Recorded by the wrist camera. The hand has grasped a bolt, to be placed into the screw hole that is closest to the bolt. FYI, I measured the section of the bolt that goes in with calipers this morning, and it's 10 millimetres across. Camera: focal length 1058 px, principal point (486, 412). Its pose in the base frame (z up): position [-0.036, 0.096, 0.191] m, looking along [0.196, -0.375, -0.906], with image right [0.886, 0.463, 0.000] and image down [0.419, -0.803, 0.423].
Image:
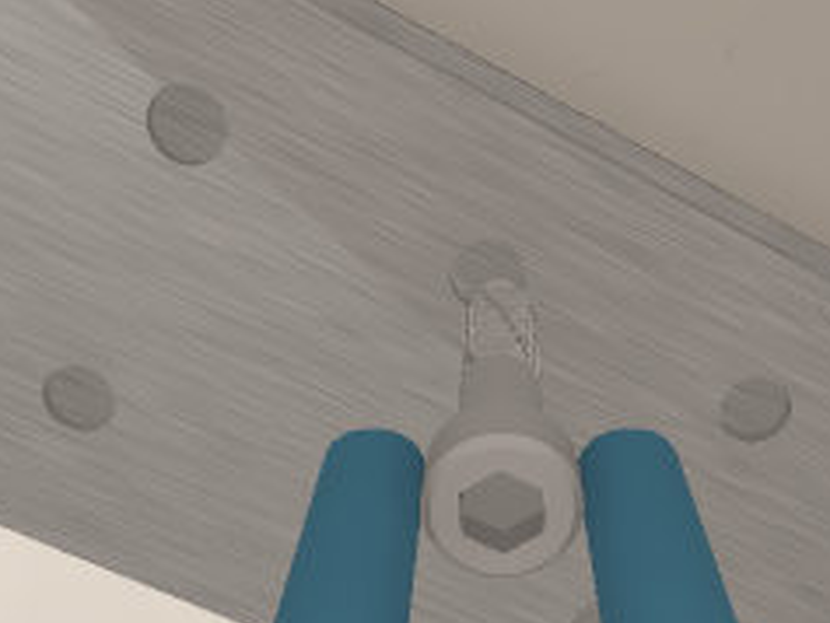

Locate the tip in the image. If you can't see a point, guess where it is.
(499, 312)
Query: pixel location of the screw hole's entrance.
(487, 276)
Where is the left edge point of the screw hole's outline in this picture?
(449, 276)
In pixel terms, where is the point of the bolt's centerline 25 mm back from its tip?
(500, 375)
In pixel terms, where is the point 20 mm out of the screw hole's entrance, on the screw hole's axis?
(488, 322)
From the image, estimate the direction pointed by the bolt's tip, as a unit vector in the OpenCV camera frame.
[0.01, -0.40, 0.92]
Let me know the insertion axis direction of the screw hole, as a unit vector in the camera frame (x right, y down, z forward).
[0.00, -0.42, 0.91]
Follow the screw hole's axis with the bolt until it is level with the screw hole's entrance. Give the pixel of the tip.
(499, 296)
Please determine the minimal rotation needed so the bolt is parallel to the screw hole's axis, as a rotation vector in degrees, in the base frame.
[1, 1, 0]
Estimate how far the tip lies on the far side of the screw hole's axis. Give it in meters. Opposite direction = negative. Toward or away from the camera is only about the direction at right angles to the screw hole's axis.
+0.0032
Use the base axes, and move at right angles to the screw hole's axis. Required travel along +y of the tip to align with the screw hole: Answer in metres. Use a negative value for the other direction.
+0.0020
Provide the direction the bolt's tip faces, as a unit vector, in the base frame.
[0.02, -0.02, -1.00]
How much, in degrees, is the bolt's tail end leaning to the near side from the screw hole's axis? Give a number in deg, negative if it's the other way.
+1
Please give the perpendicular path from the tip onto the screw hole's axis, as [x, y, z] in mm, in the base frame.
[-3.0, 2.0, 0.0]
